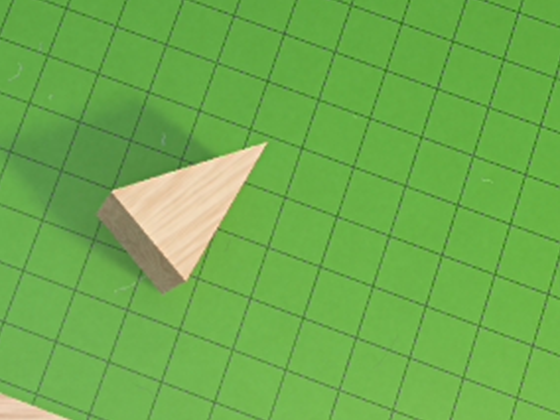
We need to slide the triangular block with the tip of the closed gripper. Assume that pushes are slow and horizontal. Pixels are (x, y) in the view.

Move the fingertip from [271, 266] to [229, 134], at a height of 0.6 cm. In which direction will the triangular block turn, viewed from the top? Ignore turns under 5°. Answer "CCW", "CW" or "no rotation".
CCW
